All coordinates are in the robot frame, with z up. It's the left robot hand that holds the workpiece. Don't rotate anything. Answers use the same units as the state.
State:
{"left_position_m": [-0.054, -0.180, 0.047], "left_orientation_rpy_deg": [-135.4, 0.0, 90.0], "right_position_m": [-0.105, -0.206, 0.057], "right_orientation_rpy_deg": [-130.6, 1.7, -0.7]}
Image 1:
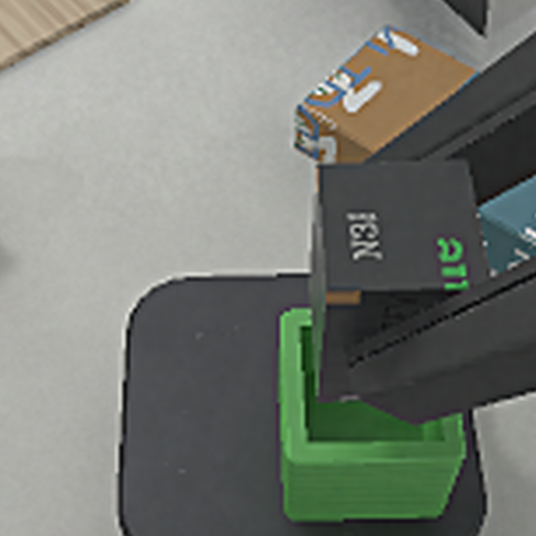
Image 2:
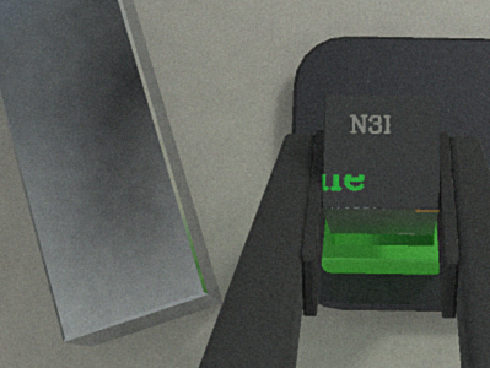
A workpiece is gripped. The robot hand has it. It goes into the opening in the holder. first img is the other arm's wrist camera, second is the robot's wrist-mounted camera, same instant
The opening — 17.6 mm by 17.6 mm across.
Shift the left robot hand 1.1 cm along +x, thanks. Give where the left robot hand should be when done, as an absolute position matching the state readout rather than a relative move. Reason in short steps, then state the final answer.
Now at [-0.054, -0.180, 0.047]
Move by [0.011, 0.000, 0.000]
x: -0.054 + 0.011 = -0.043
y: -0.180 + 0.000 = -0.180
z: 0.047 + 0.000 = 0.047
So: [-0.043, -0.180, 0.047]
